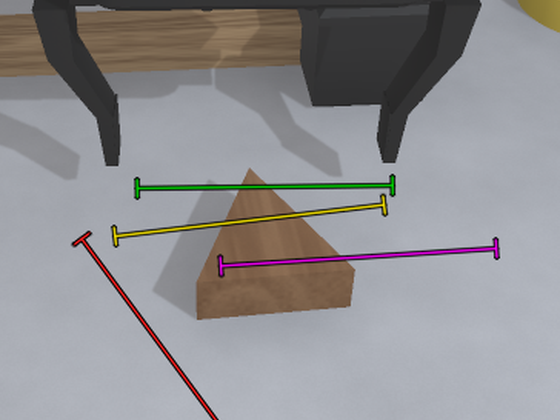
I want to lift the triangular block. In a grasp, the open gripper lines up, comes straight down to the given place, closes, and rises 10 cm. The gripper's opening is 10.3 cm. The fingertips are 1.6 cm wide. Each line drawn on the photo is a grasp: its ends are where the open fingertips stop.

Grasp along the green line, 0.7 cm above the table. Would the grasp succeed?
Yes
